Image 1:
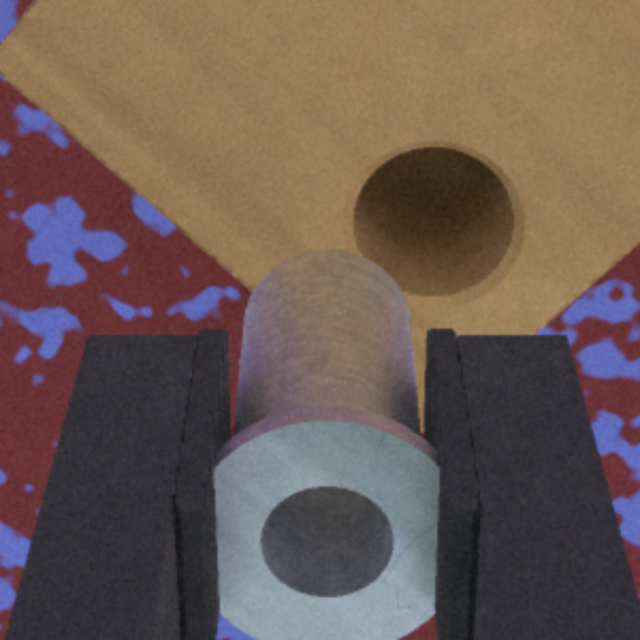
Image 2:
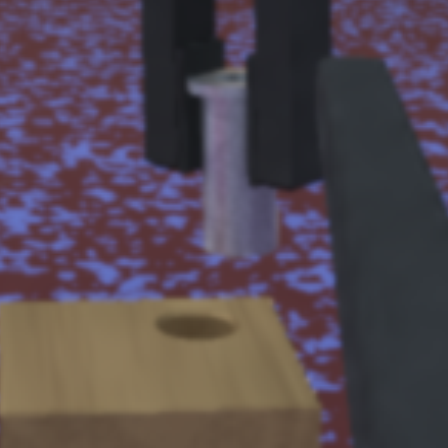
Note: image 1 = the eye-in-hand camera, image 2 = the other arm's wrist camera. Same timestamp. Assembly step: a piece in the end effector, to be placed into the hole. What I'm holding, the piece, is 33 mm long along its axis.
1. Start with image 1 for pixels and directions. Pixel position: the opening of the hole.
(433, 227)

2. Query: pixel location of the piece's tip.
(327, 325)

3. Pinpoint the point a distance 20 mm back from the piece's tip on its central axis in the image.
(327, 446)

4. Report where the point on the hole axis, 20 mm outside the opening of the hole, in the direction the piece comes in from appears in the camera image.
(431, 322)

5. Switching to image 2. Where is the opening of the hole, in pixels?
(197, 324)

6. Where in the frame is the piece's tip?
(240, 246)

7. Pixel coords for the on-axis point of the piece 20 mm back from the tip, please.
(238, 144)

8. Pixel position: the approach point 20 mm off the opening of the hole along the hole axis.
(199, 225)

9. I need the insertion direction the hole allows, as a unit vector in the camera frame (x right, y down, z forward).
[-0.02, 0.98, 0.19]

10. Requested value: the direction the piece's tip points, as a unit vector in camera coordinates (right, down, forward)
[0.02, 0.99, 0.15]

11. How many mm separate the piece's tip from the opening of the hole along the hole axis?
17 mm

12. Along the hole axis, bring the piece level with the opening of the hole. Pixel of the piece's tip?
(238, 332)

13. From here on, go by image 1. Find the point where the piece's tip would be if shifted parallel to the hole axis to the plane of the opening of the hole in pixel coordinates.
(338, 243)

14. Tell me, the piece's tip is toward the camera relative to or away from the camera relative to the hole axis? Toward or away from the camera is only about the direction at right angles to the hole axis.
away

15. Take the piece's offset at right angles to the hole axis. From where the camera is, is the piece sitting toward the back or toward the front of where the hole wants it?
back

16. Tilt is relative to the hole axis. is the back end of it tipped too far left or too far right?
right

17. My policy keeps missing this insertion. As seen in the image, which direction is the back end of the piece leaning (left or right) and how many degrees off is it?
Right, 3 degrees

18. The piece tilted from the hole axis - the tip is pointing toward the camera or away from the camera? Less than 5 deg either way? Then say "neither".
neither

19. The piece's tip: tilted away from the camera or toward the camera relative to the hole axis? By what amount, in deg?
0 deg

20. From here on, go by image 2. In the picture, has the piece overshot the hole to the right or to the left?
It has overshot to the right.

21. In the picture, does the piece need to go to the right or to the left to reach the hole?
It needs to go to the left.
